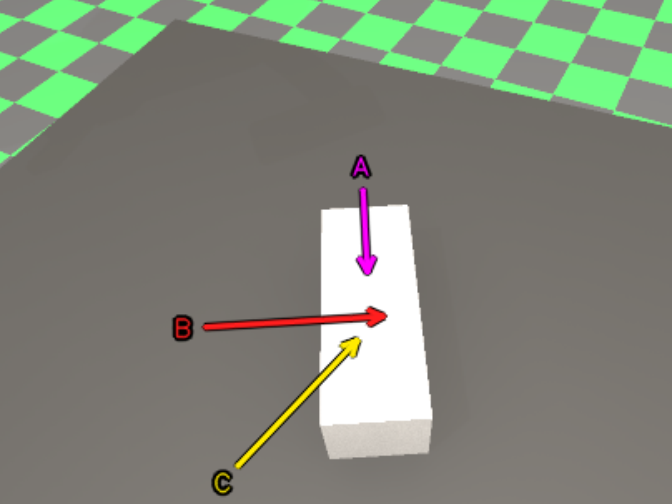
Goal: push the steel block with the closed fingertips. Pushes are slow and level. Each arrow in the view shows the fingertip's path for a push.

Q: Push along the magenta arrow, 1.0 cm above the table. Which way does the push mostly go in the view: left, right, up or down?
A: down

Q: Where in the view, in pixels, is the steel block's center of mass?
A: [371, 323]

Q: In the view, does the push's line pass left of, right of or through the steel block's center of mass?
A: Through it

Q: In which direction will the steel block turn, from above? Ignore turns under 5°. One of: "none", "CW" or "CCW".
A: none
